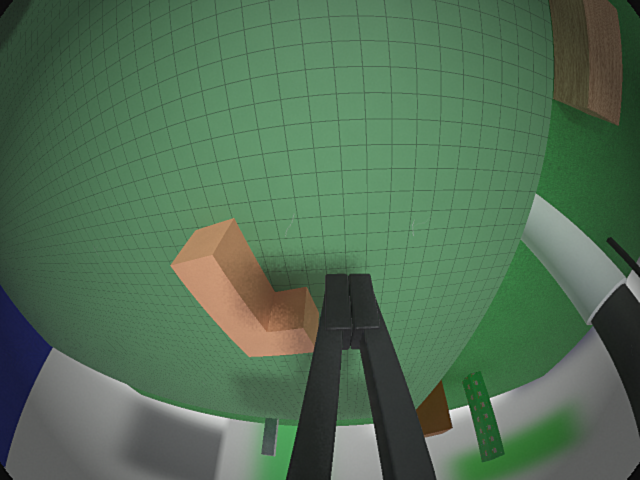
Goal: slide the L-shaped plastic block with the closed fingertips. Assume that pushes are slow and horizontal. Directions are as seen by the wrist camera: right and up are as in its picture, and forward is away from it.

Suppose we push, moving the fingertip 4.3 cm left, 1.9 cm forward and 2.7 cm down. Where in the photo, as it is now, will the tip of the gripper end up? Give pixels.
[270, 322]

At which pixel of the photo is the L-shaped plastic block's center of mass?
[252, 303]

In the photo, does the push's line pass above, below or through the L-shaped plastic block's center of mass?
Below it

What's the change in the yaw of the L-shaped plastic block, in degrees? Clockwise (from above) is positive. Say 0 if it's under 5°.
39

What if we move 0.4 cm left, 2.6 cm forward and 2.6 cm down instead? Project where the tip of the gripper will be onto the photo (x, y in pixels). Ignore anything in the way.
[335, 319]

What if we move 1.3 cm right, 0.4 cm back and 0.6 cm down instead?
[373, 298]

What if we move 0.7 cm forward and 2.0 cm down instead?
[345, 320]

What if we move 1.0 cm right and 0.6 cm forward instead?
[365, 283]

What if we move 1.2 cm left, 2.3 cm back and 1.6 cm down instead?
[322, 333]

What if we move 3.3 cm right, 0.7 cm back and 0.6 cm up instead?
[416, 274]
